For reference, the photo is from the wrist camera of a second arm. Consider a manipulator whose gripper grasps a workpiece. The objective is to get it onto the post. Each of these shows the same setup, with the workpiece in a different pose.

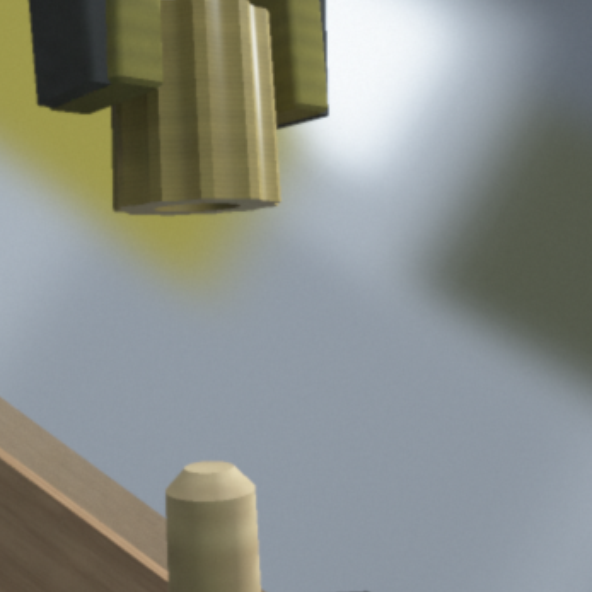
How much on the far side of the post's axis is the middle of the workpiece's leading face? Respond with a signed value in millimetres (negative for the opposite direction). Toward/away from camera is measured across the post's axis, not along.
0.0
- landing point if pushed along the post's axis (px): (209, 466)
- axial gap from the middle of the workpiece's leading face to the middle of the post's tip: 25.5 mm

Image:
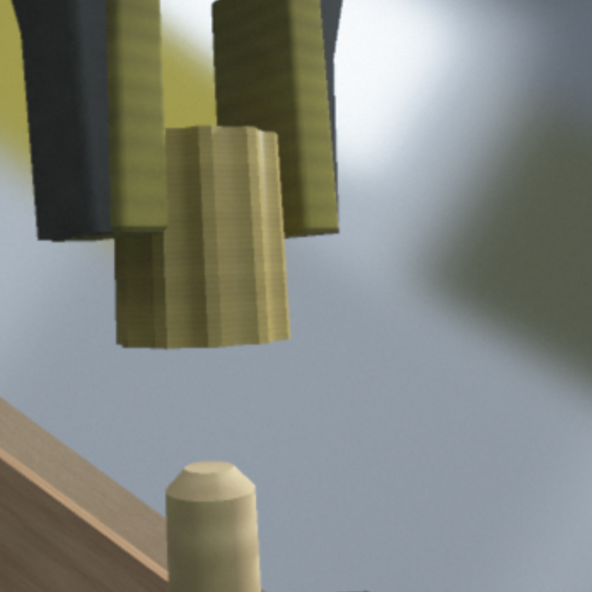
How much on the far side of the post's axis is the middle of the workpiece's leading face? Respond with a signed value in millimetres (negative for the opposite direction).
0.0
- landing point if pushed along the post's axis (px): (209, 467)
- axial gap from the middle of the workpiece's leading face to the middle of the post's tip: 12.0 mm

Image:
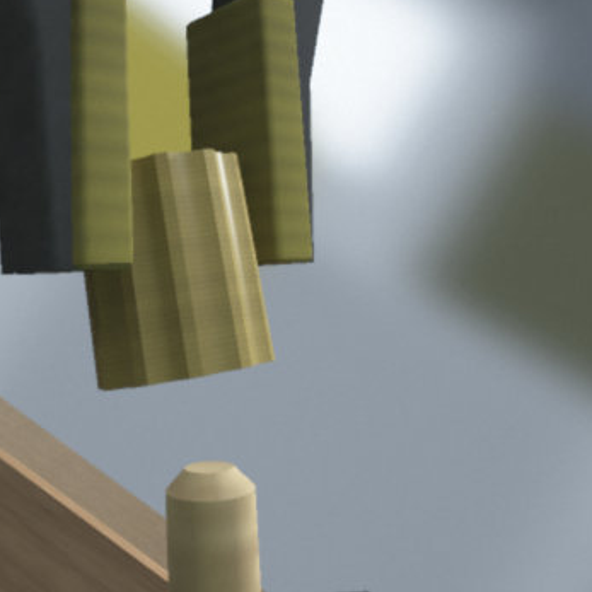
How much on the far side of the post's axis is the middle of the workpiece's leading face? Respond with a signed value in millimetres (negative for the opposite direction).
-1.6
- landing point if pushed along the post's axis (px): (191, 471)
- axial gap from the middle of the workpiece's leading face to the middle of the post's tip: 9.0 mm
